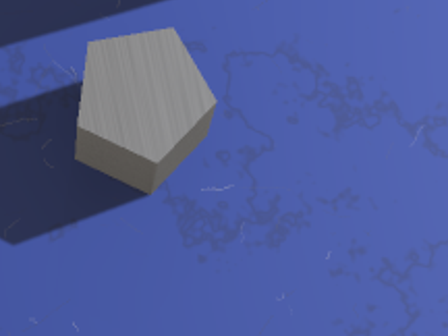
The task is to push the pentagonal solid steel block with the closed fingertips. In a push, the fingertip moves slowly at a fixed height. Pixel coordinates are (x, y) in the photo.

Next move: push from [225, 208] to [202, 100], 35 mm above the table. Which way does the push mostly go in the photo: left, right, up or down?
up

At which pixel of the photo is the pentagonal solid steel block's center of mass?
[139, 109]

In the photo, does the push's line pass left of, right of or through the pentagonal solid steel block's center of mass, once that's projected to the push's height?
Right of it

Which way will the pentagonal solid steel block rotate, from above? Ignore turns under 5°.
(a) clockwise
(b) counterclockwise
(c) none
b
